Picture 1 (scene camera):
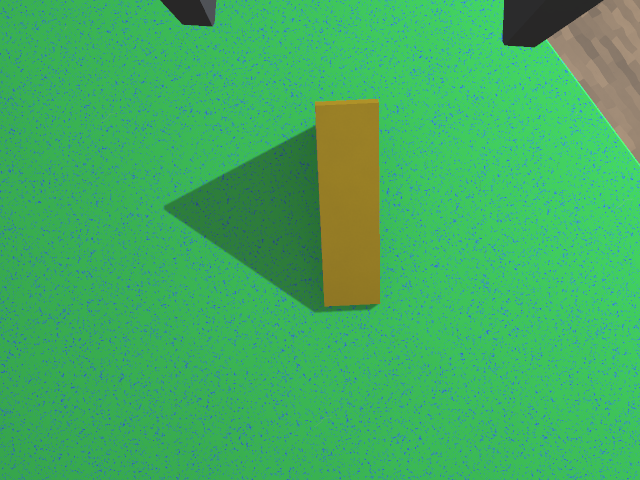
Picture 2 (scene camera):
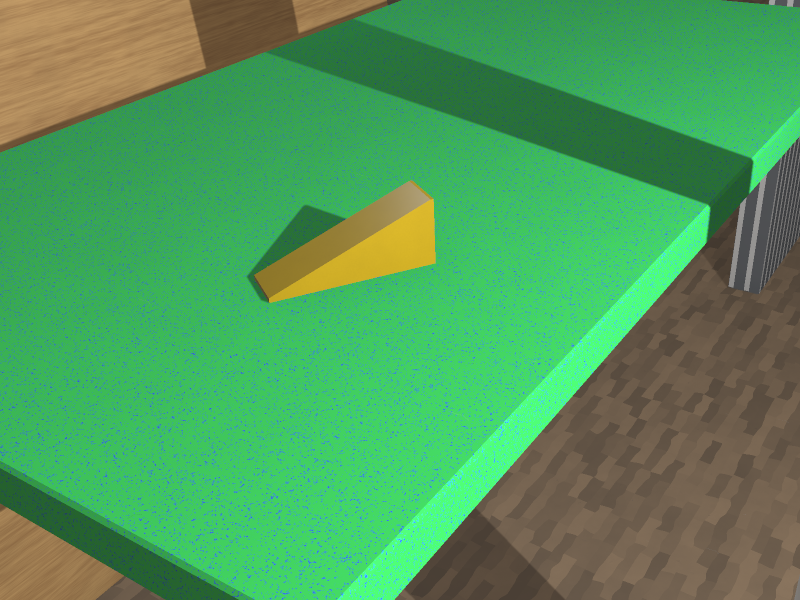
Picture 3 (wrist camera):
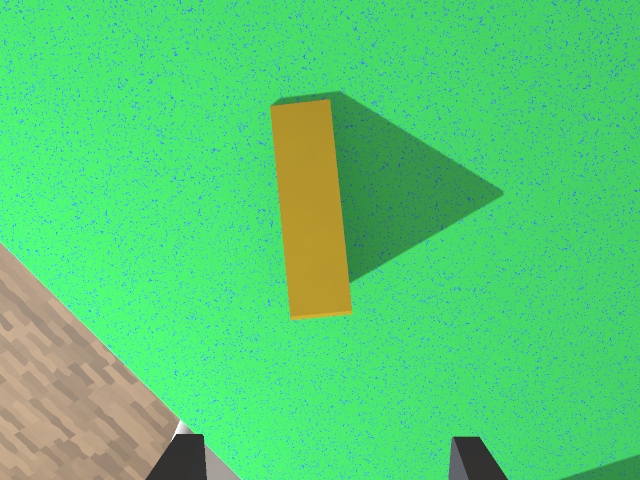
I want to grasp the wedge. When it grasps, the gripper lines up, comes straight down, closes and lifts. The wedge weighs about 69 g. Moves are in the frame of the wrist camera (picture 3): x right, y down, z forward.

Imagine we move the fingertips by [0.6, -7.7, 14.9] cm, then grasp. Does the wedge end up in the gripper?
Yes

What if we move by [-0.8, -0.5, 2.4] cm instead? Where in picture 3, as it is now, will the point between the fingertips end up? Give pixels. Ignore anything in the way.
[298, 412]

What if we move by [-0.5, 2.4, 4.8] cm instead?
[310, 474]
